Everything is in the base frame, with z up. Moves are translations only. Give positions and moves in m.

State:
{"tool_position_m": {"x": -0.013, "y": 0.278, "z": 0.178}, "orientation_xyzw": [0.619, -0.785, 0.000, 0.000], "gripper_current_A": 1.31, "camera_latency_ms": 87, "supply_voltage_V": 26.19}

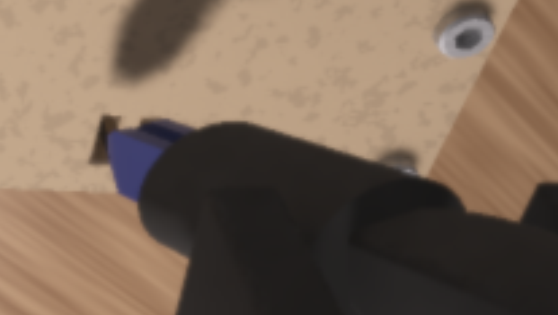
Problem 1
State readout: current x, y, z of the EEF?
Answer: {"x": -0.013, "y": 0.278, "z": 0.178}
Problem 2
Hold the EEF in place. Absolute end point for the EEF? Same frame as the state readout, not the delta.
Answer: {"x": -0.013, "y": 0.278, "z": 0.178}
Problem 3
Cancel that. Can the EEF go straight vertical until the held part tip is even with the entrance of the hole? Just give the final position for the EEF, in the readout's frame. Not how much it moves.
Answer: {"x": -0.013, "y": 0.278, "z": 0.172}
